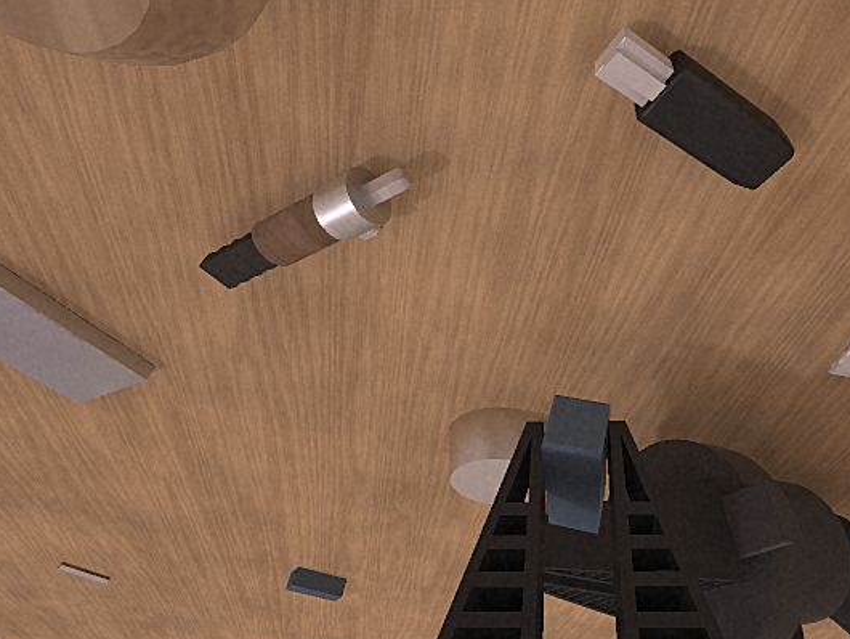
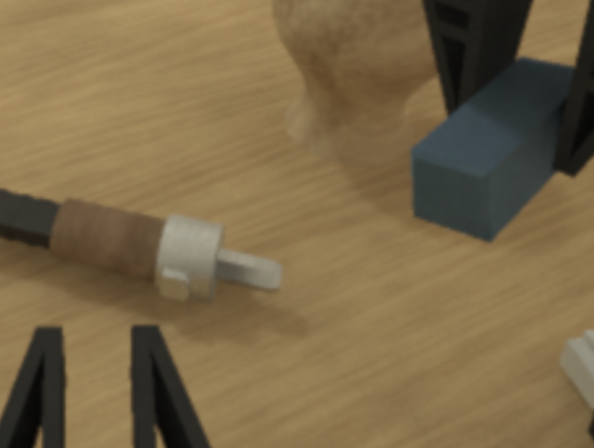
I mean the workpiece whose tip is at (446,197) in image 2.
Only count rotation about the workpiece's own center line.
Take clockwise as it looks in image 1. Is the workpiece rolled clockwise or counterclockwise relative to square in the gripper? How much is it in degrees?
clockwise, 12°
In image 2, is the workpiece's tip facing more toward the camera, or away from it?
toward
